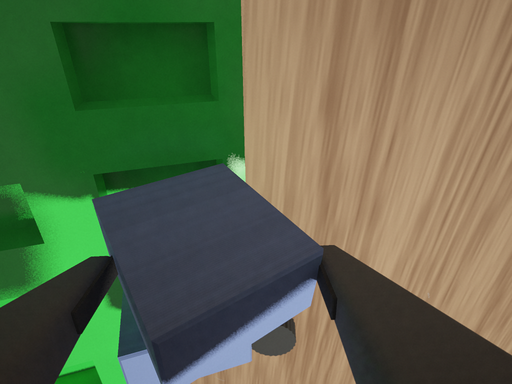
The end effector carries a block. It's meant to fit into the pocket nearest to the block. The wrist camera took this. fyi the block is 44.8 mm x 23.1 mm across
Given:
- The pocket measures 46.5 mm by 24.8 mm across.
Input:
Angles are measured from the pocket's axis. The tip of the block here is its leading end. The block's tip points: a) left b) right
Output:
a
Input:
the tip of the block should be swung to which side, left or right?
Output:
right
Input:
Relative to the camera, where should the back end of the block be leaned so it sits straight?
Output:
Toward the camera
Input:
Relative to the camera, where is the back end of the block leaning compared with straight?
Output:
Away from the camera
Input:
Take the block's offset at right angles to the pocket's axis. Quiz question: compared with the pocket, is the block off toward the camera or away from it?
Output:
Toward it
